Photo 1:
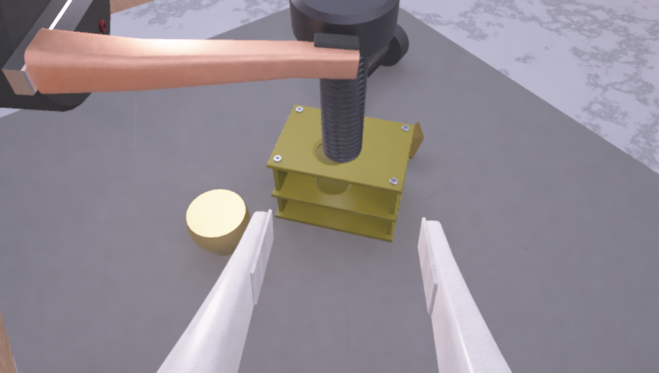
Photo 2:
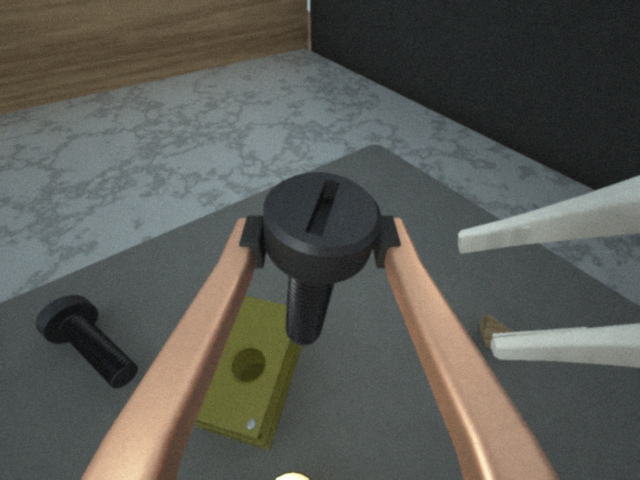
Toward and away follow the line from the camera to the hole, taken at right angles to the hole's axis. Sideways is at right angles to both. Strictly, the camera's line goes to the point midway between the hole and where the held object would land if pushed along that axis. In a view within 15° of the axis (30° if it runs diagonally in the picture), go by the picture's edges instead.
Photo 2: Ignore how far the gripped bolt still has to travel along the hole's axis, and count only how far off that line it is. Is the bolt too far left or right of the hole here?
right
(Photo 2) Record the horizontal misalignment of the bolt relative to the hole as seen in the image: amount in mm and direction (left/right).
35.9 mm right
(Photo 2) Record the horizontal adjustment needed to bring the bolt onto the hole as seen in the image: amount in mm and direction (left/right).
35.9 mm left
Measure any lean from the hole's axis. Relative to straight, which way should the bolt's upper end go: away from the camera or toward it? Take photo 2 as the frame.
Its upper end should go away from the camera.
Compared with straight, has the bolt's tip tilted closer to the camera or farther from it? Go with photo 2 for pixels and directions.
Farther from the camera.
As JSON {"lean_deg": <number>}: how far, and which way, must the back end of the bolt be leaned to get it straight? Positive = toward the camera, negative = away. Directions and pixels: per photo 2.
{"lean_deg": -3}
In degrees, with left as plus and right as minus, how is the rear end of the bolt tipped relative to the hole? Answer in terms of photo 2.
-6°
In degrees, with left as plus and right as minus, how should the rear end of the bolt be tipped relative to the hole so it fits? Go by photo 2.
+6°
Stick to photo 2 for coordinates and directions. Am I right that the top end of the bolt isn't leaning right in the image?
No
